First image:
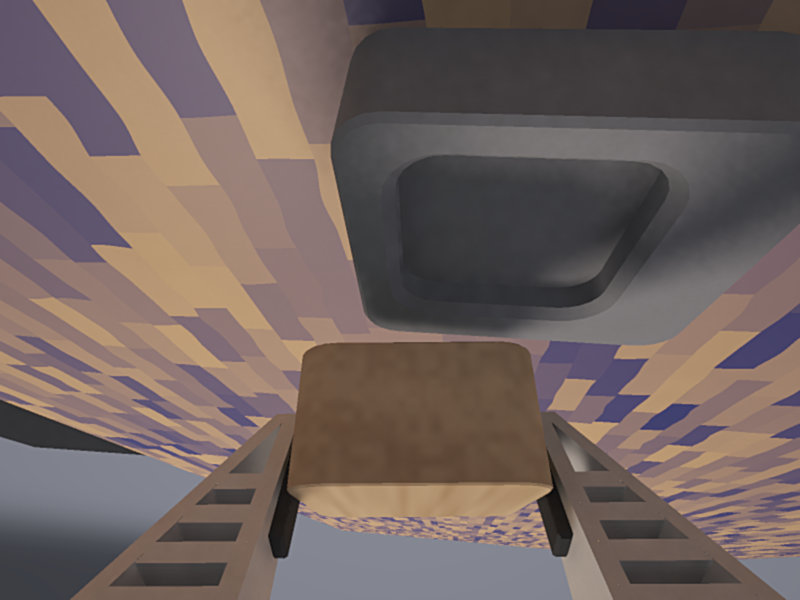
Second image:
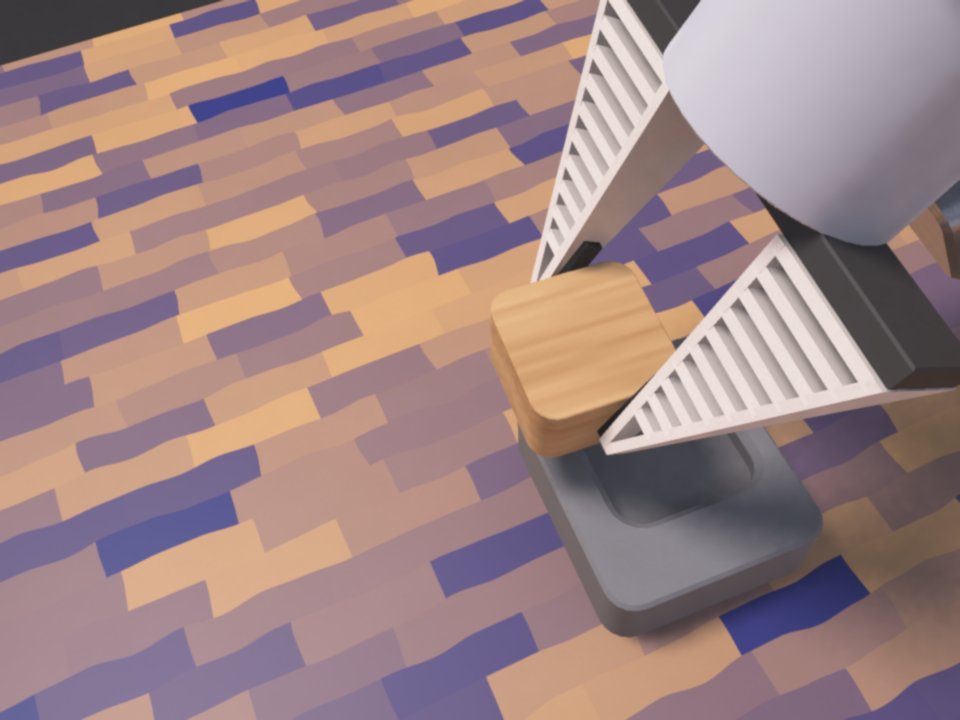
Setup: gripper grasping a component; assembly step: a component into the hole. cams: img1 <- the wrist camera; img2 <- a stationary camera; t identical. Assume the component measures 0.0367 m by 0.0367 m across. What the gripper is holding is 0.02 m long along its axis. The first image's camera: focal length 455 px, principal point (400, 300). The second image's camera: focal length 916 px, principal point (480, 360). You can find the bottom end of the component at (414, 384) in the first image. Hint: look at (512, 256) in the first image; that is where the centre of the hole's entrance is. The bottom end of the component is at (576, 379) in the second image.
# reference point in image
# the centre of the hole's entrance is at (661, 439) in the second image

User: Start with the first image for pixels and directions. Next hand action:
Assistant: Tilt the component's back end 5° left, pivoting on its leading end. Shift the component 16.6 mm right and 16.8 mm closer to the camera. Then slide it straight in.
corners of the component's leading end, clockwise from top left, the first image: (295, 342), (538, 340), (496, 414), (330, 415)
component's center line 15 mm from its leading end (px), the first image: (416, 469)
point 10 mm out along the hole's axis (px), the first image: (515, 308)
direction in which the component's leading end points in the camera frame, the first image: [0.00, -0.86, 0.52]
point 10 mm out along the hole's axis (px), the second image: (666, 419)
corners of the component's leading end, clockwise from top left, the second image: (483, 341), (614, 301), (675, 418), (535, 464)
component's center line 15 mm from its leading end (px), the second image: (582, 347)
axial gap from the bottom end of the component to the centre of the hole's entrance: 17.2 mm
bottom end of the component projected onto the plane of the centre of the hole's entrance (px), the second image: (574, 415)
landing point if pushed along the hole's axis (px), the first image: (420, 304)
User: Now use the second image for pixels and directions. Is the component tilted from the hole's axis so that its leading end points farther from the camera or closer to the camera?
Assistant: farther
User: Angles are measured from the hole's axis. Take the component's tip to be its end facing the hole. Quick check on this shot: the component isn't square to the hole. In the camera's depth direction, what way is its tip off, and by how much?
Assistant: Away from the camera, 4°
